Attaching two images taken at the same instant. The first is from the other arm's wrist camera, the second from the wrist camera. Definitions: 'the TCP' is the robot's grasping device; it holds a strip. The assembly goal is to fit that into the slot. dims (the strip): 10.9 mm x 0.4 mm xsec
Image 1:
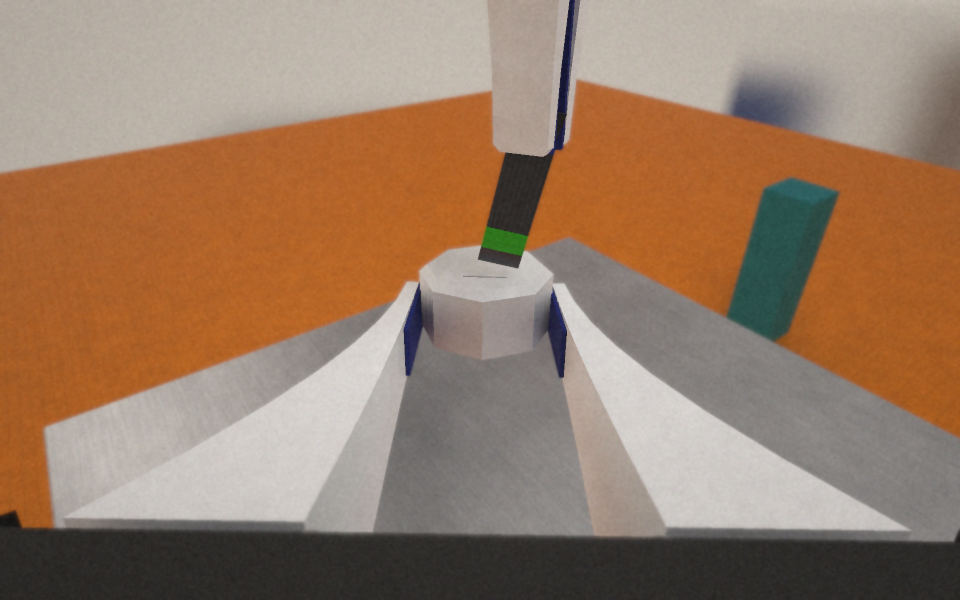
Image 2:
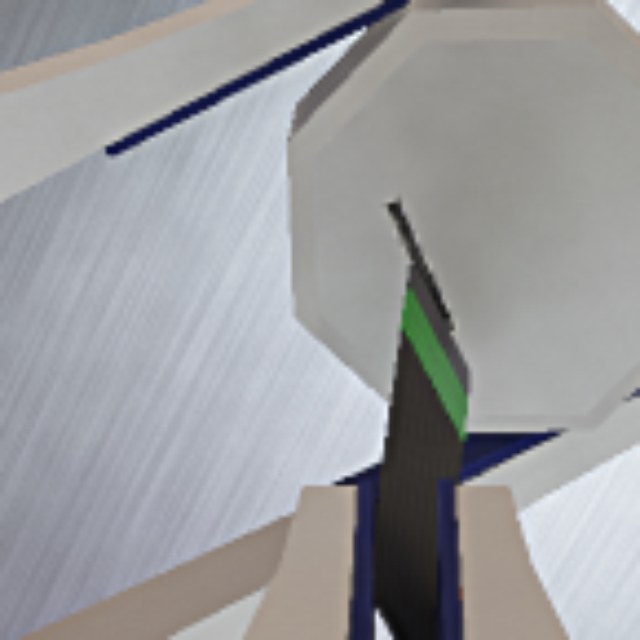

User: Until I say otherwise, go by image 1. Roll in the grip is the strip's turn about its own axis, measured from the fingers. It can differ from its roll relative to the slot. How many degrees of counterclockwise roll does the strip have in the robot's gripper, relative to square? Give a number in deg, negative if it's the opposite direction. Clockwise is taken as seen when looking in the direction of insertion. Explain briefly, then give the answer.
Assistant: Across its tip, its midline runs from (477, 259) to (518, 268)
Square in the fingers, that would run from (480, 255) to (516, 272)
So it's rolled about 25° counterclockwise
Final answer: 25

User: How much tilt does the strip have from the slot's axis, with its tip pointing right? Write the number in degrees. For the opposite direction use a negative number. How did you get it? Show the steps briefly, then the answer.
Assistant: Tip at (498, 263)
20 mm back along its center line: (517, 195)
If it were straight, that would be at (499, 188)
The difference has a component of 17.7 px right
At about 4.13 px/mm, that's 17.7 / 4.13 = 4.3 mm
Its back end leans asin(4.3 / 20) = 12° that way, so its tip points left
Final answer: -12

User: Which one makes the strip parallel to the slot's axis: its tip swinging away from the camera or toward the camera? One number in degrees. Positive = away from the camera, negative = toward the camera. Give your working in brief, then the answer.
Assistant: If it were straight, the strip would be seen about 68° from end-on
It's seen about 58° from end-on
Its back end leans 68 - 58 = 10° toward the camera, so its tip points away from the camera
Final answer: -10
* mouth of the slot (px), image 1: (484, 276)
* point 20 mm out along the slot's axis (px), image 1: (485, 202)
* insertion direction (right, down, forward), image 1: [0.00, 0.90, 0.44]
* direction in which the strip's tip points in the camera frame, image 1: [-0.21, 0.78, 0.59]
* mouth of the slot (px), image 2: (421, 268)
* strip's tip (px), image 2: (440, 318)
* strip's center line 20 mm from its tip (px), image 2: (423, 462)
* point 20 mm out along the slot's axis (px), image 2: (422, 337)
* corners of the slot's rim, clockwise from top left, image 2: (386, 206), (398, 201), (455, 330), (444, 335)
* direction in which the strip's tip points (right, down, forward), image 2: [0.09, -0.58, 0.81]
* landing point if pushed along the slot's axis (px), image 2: (440, 306)
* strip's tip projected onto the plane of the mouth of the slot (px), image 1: (497, 276)
